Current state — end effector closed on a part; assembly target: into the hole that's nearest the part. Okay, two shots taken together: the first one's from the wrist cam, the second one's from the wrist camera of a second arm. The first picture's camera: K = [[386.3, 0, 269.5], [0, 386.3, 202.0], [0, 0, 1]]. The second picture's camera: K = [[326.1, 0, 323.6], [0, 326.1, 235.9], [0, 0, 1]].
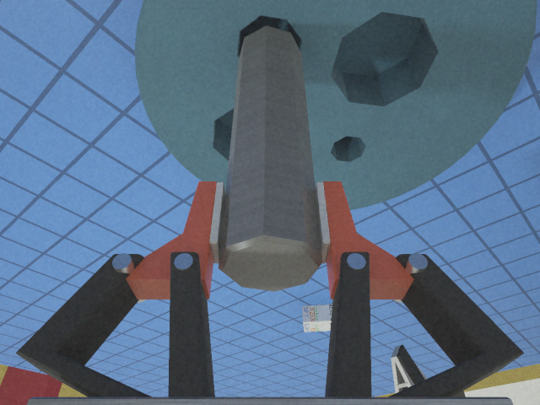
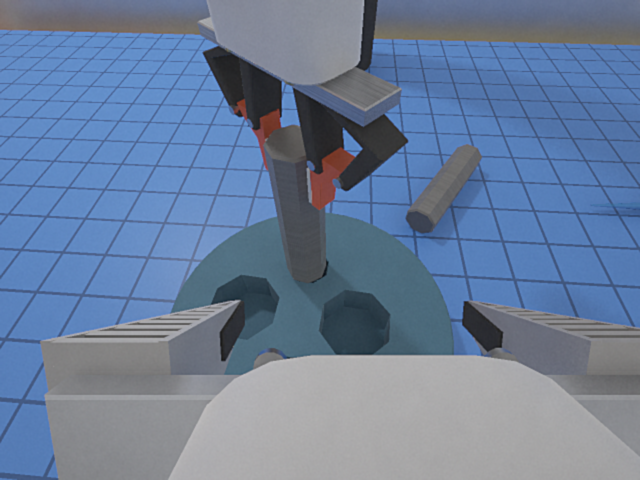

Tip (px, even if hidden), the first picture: (269,55)
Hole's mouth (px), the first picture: (269,48)
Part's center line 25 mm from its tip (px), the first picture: (269,87)
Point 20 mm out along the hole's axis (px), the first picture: (269,72)
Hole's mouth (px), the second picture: (309,265)
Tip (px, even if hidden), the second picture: (306,267)
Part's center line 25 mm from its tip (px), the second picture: (304,247)
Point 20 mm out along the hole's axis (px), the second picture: (308,250)
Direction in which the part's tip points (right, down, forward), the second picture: [0.01, 0.60, 0.80]
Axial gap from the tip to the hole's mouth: 1 mm
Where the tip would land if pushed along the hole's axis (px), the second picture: (306,268)
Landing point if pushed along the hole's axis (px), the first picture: (269,53)

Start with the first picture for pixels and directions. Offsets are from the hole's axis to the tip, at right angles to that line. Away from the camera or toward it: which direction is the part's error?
Away from the camera.

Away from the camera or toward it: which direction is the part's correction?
Toward the camera.

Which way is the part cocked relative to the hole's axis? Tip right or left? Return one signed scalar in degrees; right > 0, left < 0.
0

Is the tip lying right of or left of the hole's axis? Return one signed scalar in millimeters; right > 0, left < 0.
0

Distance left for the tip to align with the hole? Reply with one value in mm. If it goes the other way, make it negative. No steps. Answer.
0

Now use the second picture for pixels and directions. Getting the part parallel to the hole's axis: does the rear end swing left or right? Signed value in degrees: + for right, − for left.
0

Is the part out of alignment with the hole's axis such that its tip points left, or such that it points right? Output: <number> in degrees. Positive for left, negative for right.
0
